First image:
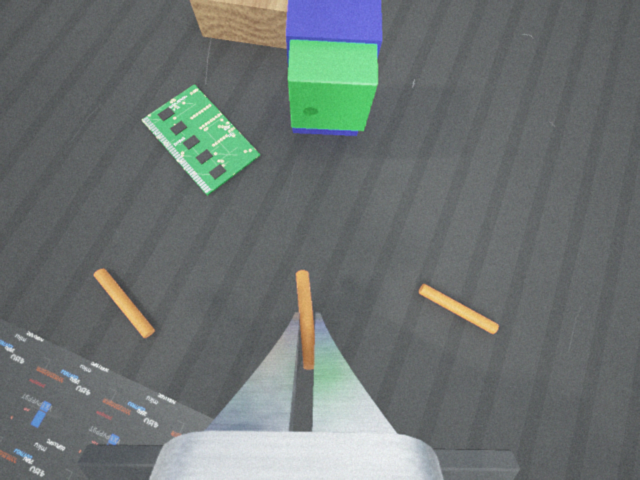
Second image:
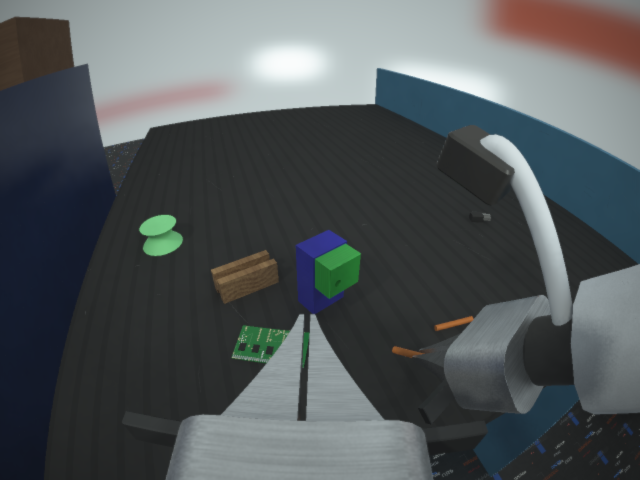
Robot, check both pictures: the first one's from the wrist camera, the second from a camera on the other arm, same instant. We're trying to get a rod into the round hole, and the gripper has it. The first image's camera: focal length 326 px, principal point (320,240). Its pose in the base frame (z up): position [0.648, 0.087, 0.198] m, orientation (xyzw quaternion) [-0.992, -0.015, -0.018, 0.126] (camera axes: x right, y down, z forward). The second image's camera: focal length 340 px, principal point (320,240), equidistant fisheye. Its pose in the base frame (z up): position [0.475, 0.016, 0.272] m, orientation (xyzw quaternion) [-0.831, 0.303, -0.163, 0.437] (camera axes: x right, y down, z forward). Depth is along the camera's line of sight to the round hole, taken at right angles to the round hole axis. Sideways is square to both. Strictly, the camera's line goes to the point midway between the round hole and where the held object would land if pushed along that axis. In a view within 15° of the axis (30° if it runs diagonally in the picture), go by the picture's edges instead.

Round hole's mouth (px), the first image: (310,112)
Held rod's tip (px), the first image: (302,273)
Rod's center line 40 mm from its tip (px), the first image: (309,349)
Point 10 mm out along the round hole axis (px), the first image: (310,129)
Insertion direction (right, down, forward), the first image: [0.02, -0.97, 0.25]
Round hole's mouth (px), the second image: (337,283)
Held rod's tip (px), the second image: (394,349)
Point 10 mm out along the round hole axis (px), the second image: (345,288)
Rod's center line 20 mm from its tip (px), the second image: (412,354)
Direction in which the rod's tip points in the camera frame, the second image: [-0.68, -0.03, 0.73]
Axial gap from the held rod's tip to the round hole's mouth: 78.8 mm
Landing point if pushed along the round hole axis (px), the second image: (335,303)
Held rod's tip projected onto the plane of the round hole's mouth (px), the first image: (307,140)
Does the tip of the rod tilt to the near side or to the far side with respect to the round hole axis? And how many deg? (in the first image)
Far side, 24°
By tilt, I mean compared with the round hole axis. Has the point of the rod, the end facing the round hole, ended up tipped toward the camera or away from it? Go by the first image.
Away from it
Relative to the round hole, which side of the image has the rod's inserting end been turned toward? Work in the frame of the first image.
Left
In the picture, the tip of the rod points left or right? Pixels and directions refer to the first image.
left
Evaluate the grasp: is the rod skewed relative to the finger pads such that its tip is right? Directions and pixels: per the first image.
No
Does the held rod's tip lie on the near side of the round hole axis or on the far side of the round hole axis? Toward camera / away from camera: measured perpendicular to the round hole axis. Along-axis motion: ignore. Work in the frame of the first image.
Far side
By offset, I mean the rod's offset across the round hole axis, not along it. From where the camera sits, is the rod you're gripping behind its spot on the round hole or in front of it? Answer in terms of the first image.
Behind
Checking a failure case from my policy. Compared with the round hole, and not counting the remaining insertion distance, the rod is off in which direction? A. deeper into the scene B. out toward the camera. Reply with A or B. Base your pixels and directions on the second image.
A
